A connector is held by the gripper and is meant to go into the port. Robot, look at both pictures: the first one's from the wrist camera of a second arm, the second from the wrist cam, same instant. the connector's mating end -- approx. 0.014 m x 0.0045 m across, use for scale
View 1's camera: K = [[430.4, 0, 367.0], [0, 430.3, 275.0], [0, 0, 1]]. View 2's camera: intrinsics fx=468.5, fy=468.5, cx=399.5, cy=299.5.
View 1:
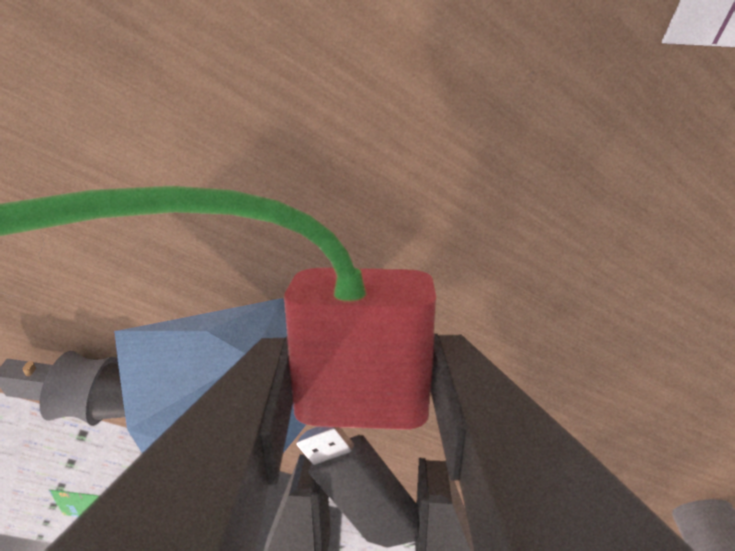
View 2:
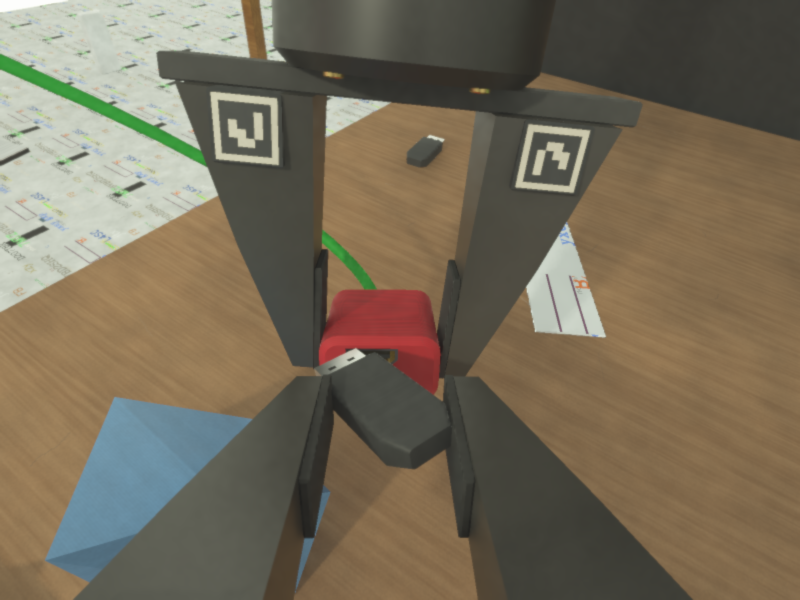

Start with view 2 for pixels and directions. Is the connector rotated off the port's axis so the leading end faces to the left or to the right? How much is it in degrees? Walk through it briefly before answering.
Leading end at (336, 364)
30 mm back along its center line: (392, 413)
If it were straight, that would be at (322, 432)
The difference has a component of 67.1 px to the right
At about 4.14 px/mm, that's 67.1 / 4.14 = 16.2 mm
Its rear end leans asin(16.2 / 30) = 33° that way, so its leading end points to the left
Answer: left, 33°
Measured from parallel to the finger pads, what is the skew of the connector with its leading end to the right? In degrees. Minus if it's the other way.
-34
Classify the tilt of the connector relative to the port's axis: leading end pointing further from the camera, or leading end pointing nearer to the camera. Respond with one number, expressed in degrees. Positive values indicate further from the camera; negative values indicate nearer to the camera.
9
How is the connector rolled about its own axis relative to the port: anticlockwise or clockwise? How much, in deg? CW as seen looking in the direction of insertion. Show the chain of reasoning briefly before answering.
Across its leading end, its midline runs from (315, 374) to (356, 354)
Matched to the port, that would run from (314, 370) to (357, 357)
So it's rolled about 10° anticlockwise
Answer: anticlockwise, 10°
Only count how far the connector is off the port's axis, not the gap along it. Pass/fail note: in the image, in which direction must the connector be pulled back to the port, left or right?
Right
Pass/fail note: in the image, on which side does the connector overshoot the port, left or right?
Left
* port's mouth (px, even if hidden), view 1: (352, 416)
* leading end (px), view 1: (317, 430)
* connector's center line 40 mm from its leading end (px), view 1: (392, 523)
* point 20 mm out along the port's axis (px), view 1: (353, 470)
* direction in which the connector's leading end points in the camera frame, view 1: [-0.55, -0.80, -0.23]
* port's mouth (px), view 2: (371, 357)
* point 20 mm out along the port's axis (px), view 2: (368, 397)
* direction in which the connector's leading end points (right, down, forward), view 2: [-0.57, -0.30, 0.77]
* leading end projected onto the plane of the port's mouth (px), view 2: (338, 355)
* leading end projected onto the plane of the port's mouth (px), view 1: (316, 417)
